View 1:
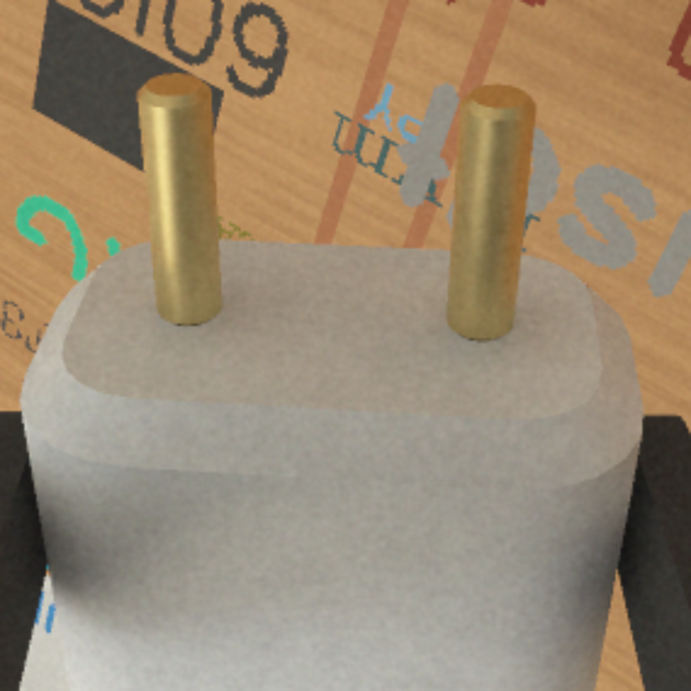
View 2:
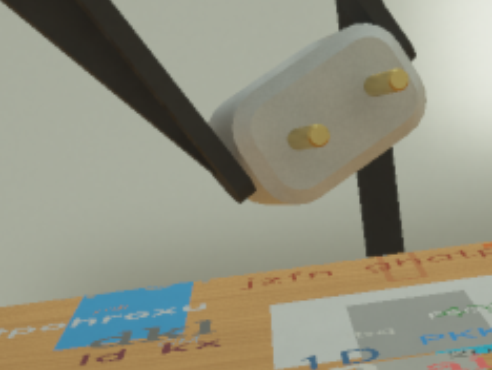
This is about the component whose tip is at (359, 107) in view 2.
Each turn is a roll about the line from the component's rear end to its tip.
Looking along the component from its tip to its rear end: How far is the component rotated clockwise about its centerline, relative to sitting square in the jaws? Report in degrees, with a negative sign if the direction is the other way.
5
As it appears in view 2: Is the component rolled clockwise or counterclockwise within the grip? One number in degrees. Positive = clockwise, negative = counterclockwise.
5
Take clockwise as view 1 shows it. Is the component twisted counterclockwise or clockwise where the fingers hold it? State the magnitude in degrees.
5° clockwise
